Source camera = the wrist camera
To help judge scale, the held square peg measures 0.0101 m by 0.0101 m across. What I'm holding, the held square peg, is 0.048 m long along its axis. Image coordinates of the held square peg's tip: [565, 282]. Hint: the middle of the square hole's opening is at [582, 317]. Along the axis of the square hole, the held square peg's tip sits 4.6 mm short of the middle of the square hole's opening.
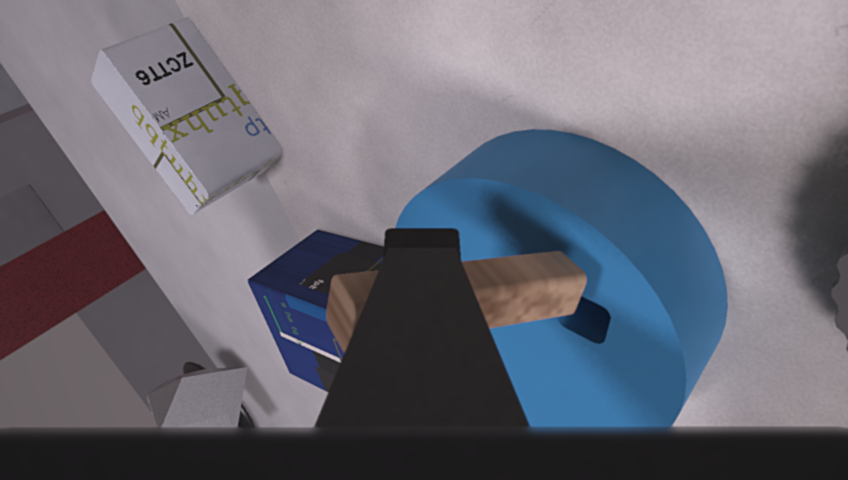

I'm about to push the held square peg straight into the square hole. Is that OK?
No. Swing the held square peg's back end 29 degrees right and 9 degrees to the far side, pivoting on its tip. Move the held square peg 7 mm right and 10 mm to the far side. Then guide it straight in.
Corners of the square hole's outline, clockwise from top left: [562, 286], [612, 311], [603, 347], [555, 323]
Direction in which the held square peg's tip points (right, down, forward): [0.87, -0.07, 0.49]
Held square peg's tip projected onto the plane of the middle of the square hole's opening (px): [576, 269]
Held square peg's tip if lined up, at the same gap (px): [572, 330]
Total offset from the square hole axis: 13 mm
